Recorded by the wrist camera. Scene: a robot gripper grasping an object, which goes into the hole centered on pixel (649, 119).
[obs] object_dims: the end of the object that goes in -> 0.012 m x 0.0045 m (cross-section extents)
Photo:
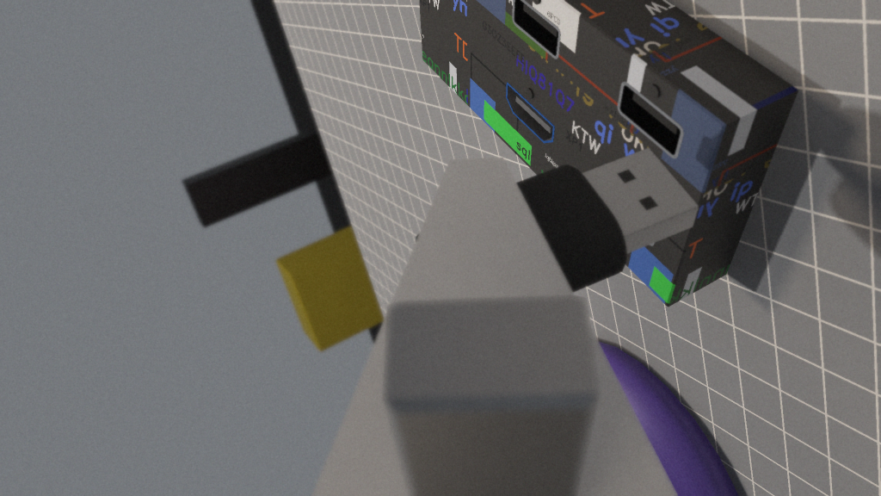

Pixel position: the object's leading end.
(671, 186)
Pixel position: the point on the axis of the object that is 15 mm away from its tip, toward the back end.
(574, 224)
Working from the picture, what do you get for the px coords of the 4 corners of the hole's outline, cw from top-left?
(624, 83), (681, 129), (674, 156), (619, 110)
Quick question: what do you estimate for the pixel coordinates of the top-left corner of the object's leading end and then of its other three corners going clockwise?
(649, 146), (700, 205), (693, 227), (644, 168)
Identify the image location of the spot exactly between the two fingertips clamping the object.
(478, 216)
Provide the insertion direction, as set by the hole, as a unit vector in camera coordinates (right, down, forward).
[0.86, -0.41, 0.31]
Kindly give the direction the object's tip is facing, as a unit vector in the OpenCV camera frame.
[0.91, -0.35, 0.20]
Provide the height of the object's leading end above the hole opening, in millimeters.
7.3 mm
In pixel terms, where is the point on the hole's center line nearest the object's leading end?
(610, 137)
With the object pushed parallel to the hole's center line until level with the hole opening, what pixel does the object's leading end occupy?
(711, 166)
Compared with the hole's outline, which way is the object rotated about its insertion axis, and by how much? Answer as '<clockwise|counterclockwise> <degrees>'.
clockwise 2.5
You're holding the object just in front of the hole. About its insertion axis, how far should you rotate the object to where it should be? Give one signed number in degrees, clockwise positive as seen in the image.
-2.5°
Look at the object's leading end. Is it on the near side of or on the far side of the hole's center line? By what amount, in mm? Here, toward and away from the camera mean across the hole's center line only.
near side, 8.2 mm
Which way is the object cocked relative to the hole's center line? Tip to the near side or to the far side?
near side
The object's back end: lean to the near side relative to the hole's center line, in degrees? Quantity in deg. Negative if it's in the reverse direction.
-6.8
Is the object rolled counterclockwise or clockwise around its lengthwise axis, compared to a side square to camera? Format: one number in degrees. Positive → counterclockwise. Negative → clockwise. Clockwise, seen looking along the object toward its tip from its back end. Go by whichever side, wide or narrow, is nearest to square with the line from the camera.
33.6
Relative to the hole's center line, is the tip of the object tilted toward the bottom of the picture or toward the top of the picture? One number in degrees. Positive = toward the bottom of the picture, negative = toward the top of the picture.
4.1
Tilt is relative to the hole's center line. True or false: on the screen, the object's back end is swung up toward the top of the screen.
True
